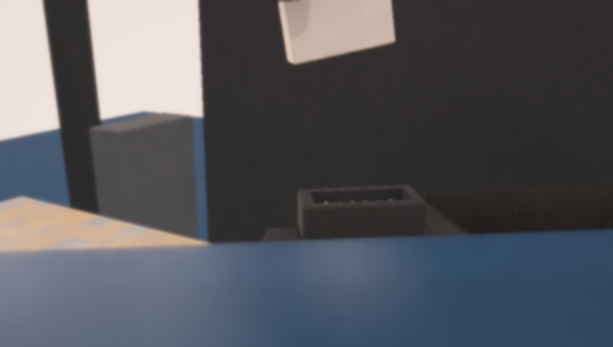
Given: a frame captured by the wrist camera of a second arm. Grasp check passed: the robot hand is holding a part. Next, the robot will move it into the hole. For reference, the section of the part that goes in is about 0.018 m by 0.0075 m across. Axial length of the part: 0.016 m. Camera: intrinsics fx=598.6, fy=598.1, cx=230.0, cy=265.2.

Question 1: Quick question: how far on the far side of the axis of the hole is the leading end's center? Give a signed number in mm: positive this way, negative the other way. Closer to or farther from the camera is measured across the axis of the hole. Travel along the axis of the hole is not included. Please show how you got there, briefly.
Leading end at (339, 52), hole at (360, 195)
Gap along the axis ≈ 25.5 mm
Pushed straight in, it lands at (336, 189)
Its miss has a component of 6.0 px further from the camera
Scale that way ≈ 1.48 px/mm
Offset = 6.0 / 1.48 = 4.1 mm
Final answer: 4.1
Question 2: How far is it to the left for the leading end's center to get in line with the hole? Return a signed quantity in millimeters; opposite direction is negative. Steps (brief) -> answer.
Leading end at (339, 52), hole at (360, 195)
Gap along the axis ≈ 25.5 mm
Pushed straight in, it lands at (336, 189)
Its miss has a component of 24.2 px to the left
Scale that way ≈ 5.25 px/mm
Offset = 24.2 / 5.25 = 4.6 mm
Final answer: -4.6
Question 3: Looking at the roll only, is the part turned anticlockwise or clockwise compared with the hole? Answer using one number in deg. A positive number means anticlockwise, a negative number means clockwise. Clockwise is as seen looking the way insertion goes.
3
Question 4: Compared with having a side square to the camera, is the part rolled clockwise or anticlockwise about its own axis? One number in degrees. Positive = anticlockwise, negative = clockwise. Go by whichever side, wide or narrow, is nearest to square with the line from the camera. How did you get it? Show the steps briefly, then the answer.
Across its leading end, its midline runs from (290, 63) to (388, 42)
Square to the camera, that would run from (290, 62) to (390, 42)
So it's rolled about 11° anticlockwise
Final answer: 11
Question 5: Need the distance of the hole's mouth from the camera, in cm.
11.7 cm
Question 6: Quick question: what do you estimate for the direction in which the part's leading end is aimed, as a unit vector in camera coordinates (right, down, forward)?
[0.20, 0.91, 0.37]
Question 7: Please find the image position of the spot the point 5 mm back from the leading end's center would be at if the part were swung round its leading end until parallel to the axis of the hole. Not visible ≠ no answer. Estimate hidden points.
(340, 23)
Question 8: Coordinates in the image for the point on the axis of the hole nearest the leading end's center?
(366, 53)
